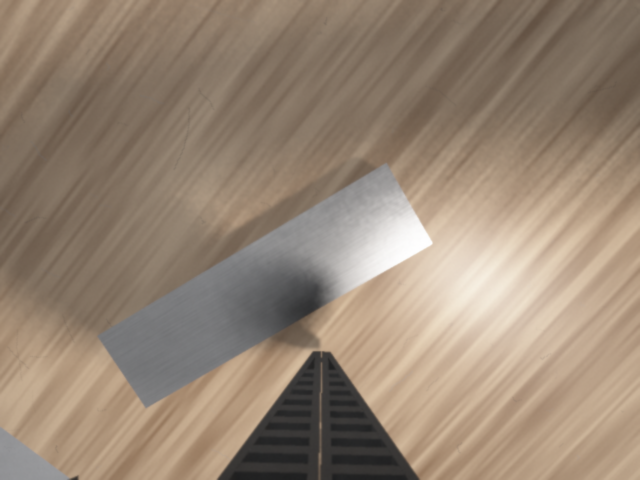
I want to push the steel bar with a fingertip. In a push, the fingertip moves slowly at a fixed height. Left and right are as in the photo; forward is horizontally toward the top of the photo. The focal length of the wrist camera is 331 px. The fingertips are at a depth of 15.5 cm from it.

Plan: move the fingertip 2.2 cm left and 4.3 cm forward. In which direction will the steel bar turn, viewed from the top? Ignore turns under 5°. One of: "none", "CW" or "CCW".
CCW
